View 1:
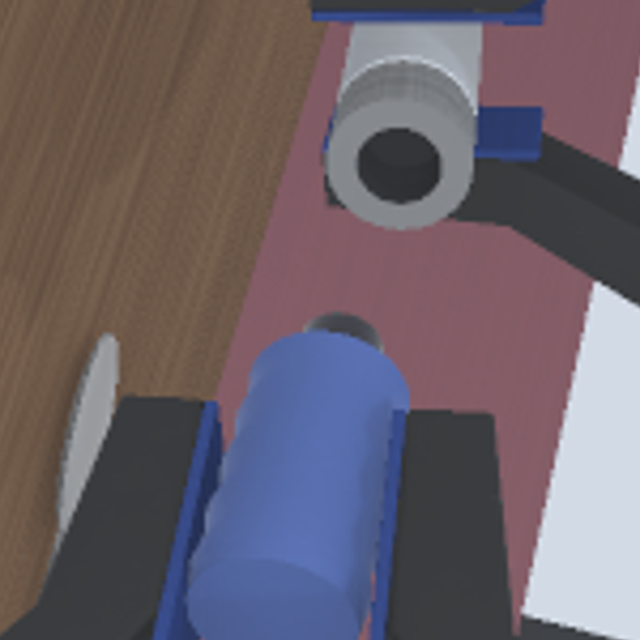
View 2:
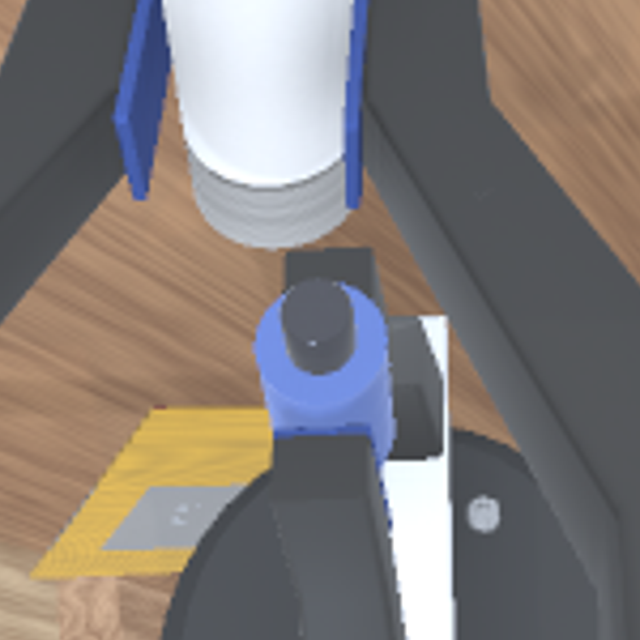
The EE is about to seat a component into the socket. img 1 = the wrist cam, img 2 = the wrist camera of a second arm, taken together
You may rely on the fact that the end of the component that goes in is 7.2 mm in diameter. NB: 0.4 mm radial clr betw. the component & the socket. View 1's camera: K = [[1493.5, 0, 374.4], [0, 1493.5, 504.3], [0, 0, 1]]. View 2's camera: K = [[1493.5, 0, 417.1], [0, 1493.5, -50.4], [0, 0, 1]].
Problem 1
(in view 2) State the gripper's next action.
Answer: Swing the component's tail end 2° left and 3° toward the camera, pivoting on its tip. Shift the component 2 mm left and 3 mm toward the camera. Then guide it straight in.
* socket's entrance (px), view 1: [399, 166]
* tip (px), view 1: [342, 344]
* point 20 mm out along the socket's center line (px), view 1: [382, 286]
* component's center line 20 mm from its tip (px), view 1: [299, 509]
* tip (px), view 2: [316, 309]
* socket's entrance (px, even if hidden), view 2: [278, 177]
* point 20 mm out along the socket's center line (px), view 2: [290, 304]
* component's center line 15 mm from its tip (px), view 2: [326, 377]
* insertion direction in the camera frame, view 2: [0.01, -0.71, -0.71]
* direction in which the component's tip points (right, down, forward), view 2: [-0.02, -0.66, -0.75]
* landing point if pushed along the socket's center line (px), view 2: [304, 148]
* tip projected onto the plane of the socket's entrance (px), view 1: [368, 184]
